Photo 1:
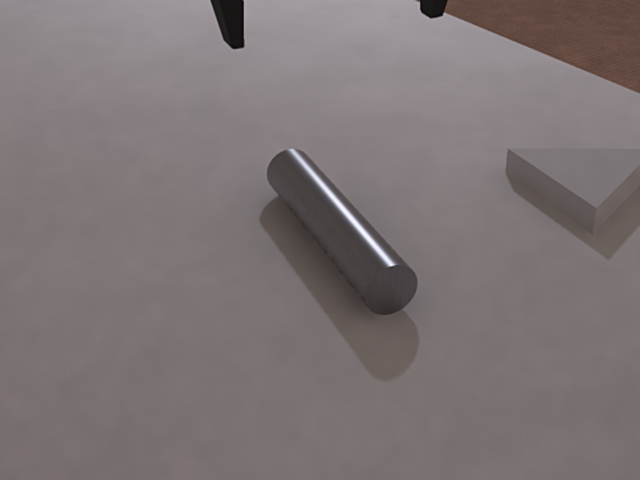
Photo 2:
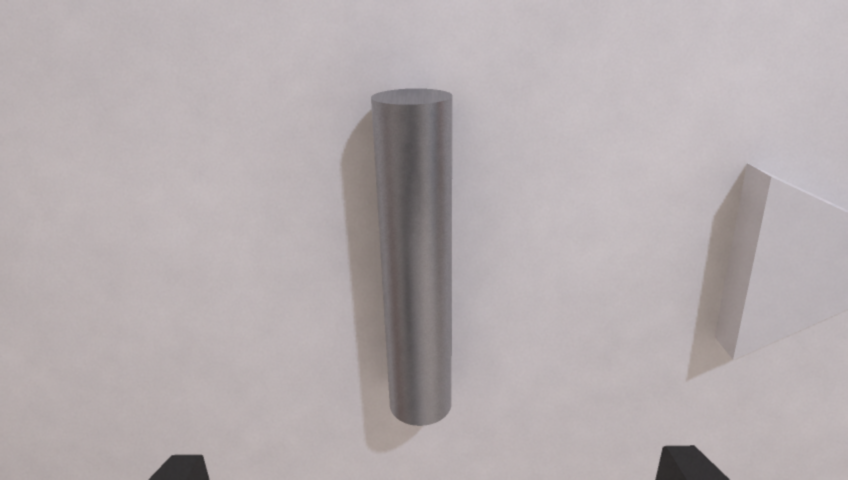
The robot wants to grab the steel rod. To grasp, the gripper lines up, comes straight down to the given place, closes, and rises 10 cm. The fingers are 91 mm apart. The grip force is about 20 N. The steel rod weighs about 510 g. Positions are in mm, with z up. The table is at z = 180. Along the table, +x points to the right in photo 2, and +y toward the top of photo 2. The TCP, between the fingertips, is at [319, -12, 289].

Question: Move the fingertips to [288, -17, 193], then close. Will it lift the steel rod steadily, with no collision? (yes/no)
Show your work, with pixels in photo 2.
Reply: Open fingertips: [217, 267] and [466, 262]
Their height above the table: 13 mm
Way in: clear.
The fingers overlap it by 13 mm from their tips.
Width at the pads: 25 mm
Once gripped, the pads press on it head-on.
Weight: about 510 g
Center of mass: [416, 270], 3 mm horizontally from the middle of where it's gripped
The pads can hold that.
Answer: yes
